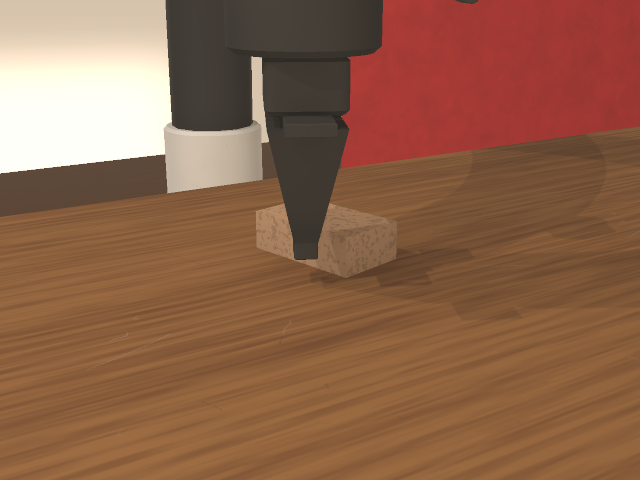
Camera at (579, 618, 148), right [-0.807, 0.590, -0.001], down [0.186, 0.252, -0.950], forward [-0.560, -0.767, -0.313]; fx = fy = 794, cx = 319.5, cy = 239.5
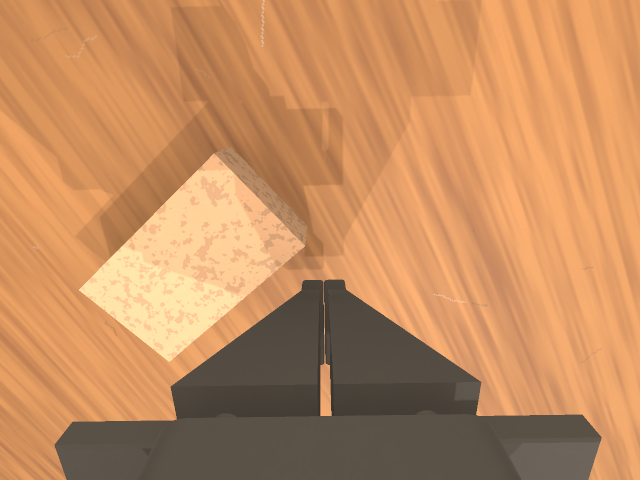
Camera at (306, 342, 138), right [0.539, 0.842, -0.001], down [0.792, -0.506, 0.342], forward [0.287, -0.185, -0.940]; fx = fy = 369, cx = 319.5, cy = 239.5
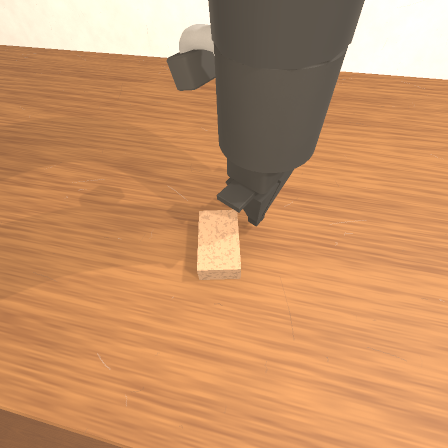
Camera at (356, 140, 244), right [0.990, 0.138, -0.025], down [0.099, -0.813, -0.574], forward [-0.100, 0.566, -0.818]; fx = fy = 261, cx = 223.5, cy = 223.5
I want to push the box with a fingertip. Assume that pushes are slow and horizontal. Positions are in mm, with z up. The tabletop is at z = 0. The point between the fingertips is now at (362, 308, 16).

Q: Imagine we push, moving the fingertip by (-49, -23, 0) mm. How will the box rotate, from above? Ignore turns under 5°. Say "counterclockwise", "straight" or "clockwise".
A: counterclockwise
